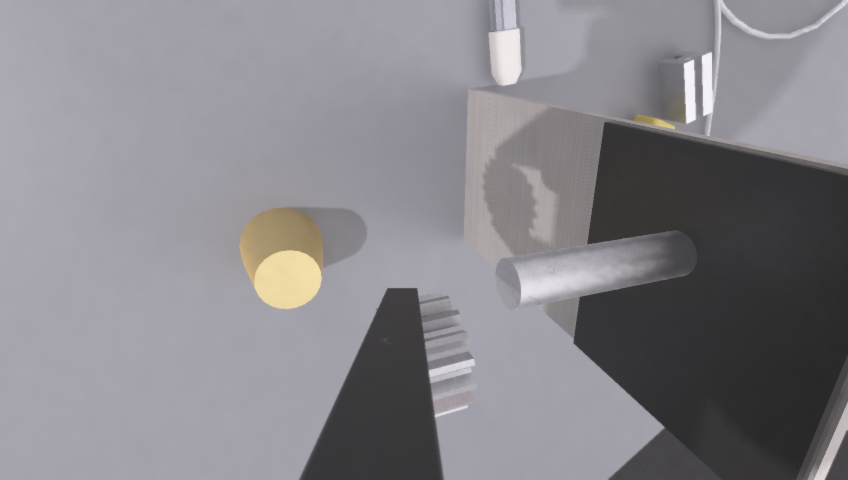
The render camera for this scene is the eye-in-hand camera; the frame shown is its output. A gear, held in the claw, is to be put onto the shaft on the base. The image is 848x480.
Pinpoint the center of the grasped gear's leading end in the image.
(451, 348)

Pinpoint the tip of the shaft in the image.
(507, 284)

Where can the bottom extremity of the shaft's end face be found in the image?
(513, 310)

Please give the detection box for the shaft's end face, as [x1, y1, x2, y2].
[495, 258, 521, 309]

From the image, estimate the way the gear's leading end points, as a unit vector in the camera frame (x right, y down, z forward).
[0.94, -0.16, 0.30]

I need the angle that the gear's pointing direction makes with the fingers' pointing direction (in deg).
70°

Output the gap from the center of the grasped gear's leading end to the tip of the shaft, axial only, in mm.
12.4 mm

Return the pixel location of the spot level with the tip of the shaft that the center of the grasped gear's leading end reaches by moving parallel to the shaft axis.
(491, 340)

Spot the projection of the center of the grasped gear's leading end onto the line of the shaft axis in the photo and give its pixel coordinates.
(463, 292)

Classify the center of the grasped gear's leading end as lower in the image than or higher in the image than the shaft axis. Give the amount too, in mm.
lower, 13.8 mm

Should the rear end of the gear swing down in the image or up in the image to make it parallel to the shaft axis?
up

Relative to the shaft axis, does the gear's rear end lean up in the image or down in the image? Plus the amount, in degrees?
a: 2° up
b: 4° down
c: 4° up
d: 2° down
d

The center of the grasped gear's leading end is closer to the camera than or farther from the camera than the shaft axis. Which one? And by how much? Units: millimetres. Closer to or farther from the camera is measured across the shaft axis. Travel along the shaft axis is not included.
farther, 18.0 mm
